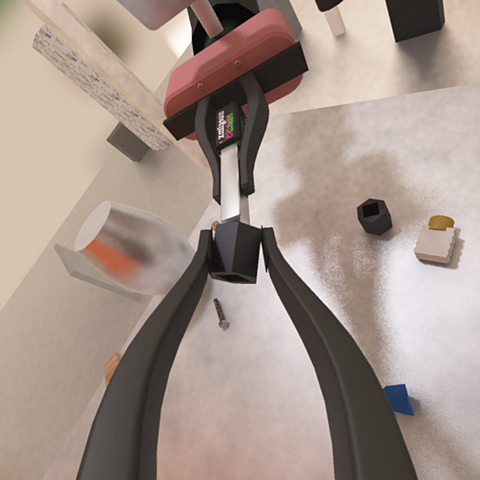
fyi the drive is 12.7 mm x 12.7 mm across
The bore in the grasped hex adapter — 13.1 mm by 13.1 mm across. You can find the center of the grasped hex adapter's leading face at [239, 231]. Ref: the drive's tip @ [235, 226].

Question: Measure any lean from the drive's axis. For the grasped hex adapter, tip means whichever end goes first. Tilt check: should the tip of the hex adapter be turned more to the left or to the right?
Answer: left
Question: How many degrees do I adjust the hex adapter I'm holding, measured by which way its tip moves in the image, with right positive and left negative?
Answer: -9°
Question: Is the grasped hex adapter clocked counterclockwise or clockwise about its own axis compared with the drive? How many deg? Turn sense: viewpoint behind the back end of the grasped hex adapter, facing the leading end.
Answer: 3° counterclockwise
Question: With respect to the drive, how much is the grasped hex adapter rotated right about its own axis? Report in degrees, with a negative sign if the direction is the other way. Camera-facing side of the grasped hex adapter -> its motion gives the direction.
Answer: -3
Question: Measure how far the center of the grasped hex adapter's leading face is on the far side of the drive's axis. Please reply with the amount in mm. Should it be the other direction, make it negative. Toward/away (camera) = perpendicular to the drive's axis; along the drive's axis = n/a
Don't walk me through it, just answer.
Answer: -6.9
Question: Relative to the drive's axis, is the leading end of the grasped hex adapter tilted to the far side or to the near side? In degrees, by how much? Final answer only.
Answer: 15° to the near side
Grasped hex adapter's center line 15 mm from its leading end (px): [235, 259]
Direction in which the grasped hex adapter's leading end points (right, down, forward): [0.12, -0.93, 0.34]
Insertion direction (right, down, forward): [-0.04, -0.82, 0.57]
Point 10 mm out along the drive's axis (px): [236, 241]
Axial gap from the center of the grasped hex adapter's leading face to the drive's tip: 8.5 mm
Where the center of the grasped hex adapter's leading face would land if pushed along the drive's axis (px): [238, 218]
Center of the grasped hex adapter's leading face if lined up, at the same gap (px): [236, 239]
